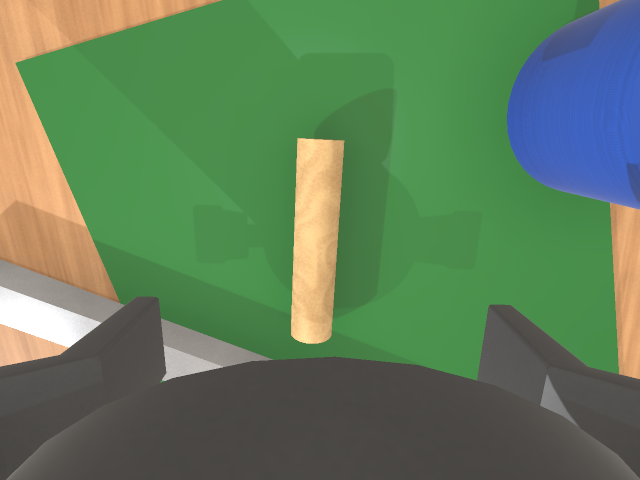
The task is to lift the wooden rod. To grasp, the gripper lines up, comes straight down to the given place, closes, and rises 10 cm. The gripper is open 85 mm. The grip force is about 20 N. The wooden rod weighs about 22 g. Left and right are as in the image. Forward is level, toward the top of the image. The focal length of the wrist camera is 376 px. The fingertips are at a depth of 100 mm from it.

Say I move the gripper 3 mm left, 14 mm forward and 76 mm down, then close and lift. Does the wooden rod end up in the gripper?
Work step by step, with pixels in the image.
Open fingertips: [220, 221] and [409, 225]
Their height above the table: 26 mm
Way in: clear.
Between the pads: nothing. They close 4 mm short of it.
Answer: No

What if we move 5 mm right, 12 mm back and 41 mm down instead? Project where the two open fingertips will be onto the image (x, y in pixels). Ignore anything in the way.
[222, 308] and [446, 313]

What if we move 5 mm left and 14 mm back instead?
[151, 382] and [459, 389]

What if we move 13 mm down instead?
[181, 314] and [464, 320]

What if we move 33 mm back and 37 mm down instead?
[211, 363] and [432, 368]

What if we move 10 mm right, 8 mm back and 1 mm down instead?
[204, 364] and [515, 371]

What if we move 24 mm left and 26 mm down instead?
[122, 296] and [378, 302]

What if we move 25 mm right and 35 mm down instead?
[272, 286] and [512, 292]

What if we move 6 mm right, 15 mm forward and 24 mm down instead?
[208, 256] and [477, 262]
